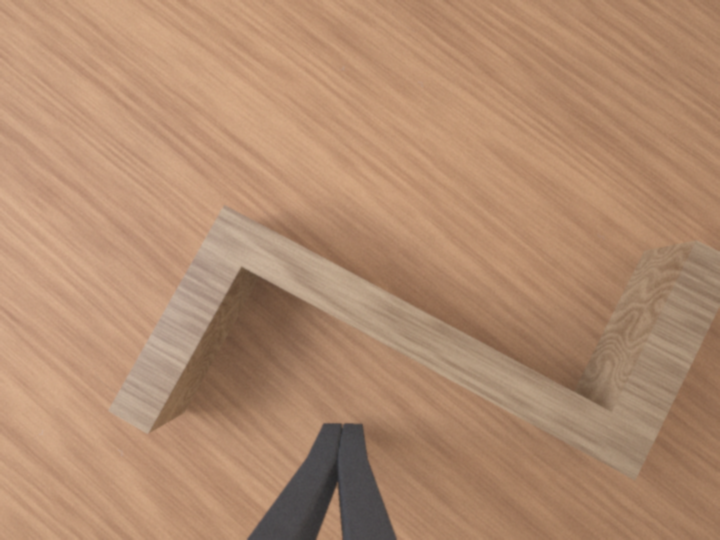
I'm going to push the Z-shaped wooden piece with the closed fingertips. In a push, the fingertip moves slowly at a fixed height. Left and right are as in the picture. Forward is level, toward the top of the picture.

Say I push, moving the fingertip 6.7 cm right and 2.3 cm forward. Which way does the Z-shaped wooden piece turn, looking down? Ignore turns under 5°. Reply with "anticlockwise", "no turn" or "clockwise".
anticlockwise

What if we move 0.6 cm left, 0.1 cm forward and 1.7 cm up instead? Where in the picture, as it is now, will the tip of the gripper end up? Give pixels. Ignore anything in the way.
[317, 451]

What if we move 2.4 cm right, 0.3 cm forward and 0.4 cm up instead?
[414, 432]

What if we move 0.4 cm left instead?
[330, 437]
